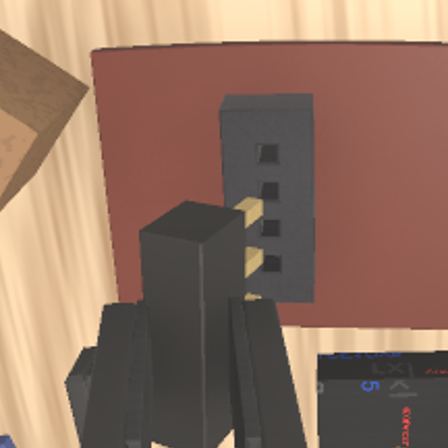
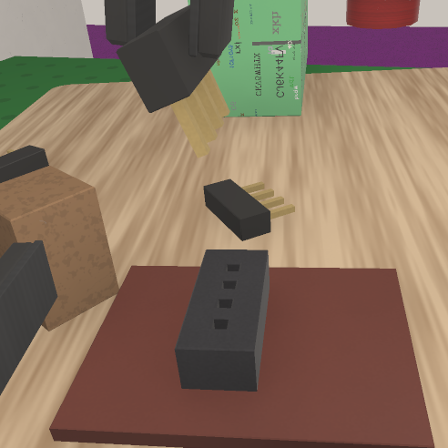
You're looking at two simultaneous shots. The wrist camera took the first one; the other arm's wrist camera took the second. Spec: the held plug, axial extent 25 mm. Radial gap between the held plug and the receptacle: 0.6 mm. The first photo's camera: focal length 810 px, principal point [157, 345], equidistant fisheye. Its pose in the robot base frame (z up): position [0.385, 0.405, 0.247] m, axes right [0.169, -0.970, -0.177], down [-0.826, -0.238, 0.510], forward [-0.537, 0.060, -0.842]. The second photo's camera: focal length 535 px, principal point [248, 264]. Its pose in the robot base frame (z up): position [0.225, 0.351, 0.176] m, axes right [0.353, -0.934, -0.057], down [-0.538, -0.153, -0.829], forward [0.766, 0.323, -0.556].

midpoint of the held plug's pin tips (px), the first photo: [254, 278]
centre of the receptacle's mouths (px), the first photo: [269, 210]
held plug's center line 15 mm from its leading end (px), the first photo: [208, 321]
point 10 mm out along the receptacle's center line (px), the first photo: [266, 229]
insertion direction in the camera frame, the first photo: [0.18, -0.51, 0.84]
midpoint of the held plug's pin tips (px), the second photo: [215, 132]
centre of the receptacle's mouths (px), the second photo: [226, 292]
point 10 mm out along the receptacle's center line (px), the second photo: [223, 260]
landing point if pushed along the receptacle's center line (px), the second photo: [229, 281]
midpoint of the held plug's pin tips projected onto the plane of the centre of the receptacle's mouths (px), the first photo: [268, 188]
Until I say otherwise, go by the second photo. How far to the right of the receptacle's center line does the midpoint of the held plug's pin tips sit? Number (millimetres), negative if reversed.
1.0
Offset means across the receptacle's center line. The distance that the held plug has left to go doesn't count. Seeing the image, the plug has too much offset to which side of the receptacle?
The right
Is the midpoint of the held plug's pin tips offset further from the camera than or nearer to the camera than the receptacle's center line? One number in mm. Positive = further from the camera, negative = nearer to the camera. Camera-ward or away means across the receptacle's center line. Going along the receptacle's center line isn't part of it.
4.7
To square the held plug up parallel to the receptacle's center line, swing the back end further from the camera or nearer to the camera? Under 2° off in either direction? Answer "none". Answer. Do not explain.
nearer
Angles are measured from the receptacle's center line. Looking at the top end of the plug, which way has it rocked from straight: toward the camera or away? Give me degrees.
Away from the camera, 5°
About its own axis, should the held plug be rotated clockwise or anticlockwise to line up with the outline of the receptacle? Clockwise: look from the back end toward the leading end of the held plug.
anticlockwise
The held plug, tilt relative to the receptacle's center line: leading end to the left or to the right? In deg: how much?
right, 21°
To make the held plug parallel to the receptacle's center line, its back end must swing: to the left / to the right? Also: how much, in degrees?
right, 21°
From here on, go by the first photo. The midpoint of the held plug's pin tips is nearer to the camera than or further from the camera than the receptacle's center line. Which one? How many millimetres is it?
nearer, 4.7 mm
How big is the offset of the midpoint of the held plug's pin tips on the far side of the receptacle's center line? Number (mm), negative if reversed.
-4.7
